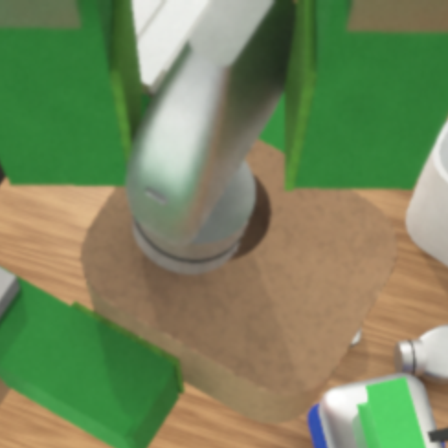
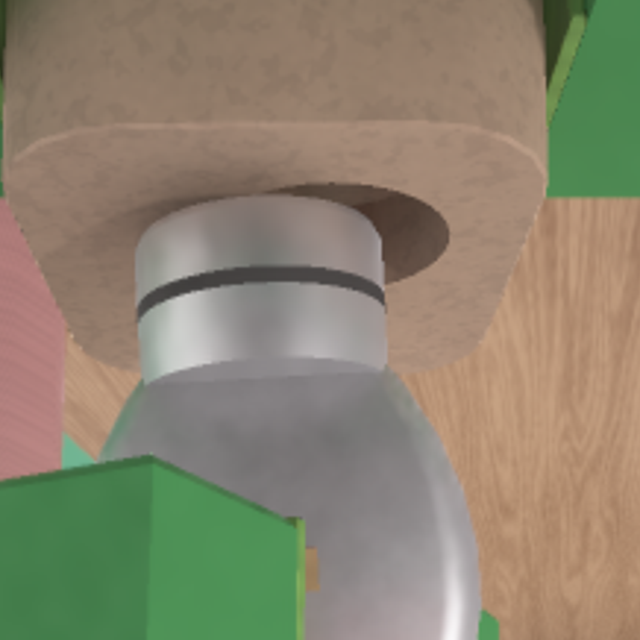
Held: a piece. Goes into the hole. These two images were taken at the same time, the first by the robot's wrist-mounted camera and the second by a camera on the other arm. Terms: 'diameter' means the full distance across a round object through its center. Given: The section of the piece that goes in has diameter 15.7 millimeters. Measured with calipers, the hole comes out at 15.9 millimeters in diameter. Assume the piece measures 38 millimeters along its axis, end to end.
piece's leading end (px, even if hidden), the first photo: [186, 224]
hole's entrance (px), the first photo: [215, 210]
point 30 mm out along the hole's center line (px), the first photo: [231, 54]
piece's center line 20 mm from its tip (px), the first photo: [207, 135]
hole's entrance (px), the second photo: [327, 243]
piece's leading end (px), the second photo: [257, 242]
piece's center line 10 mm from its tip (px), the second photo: [266, 398]
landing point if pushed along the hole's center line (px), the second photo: [257, 228]
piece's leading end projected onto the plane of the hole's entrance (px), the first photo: [186, 227]
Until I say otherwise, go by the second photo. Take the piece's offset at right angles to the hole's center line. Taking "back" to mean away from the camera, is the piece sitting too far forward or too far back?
too far forward
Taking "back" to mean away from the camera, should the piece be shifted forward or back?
back
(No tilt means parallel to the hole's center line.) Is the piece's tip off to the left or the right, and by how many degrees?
The left, 3°
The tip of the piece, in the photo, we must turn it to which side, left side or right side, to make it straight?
right
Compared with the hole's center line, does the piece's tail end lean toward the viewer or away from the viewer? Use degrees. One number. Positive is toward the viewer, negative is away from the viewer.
-5
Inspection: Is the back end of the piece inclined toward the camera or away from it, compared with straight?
The back end is inclined 5° away from the camera.
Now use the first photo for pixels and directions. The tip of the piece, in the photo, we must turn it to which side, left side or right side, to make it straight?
right
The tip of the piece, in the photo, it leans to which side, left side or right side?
left
